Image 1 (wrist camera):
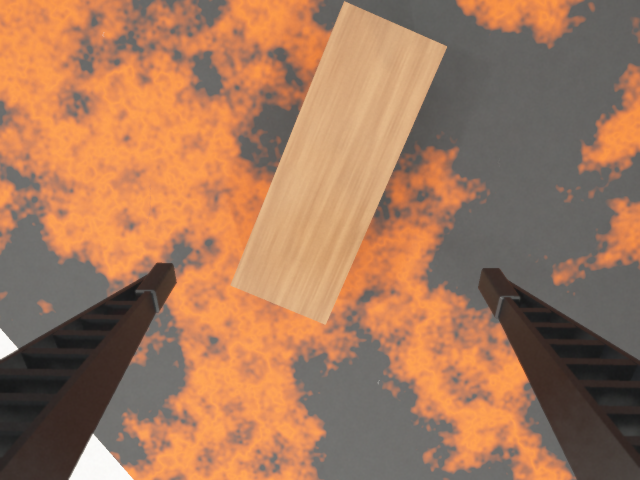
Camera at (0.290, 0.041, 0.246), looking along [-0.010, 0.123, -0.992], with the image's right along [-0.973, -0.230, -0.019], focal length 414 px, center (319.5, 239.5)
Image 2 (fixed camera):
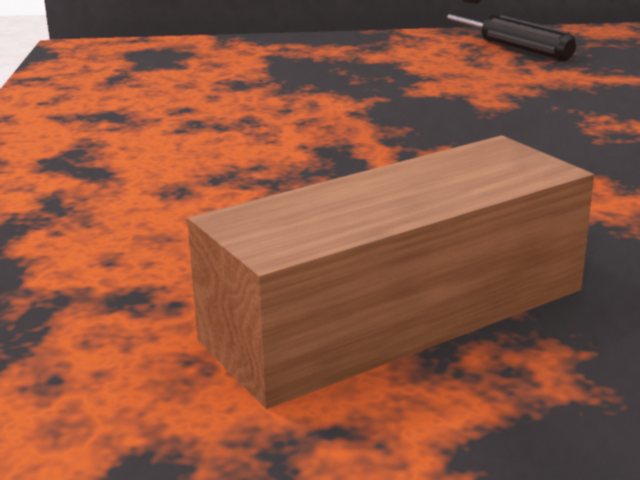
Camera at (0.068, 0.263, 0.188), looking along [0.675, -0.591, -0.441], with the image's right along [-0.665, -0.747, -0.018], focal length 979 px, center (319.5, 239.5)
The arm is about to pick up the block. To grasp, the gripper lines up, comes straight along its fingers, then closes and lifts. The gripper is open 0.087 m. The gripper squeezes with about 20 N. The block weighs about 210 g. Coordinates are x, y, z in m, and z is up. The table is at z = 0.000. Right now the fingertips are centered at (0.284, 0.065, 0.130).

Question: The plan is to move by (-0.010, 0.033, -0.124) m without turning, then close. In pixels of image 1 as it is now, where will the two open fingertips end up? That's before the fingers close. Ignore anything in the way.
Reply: (258, 288) and (404, 290)

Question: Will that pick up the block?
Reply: No

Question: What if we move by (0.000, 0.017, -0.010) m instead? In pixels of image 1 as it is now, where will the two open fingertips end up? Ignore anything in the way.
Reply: (176, 319) and (452, 324)

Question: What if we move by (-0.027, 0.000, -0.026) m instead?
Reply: (276, 275) and (526, 279)

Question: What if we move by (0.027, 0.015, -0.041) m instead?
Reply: (140, 273) and (363, 277)

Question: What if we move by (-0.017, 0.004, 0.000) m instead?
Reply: (230, 300) and (532, 305)
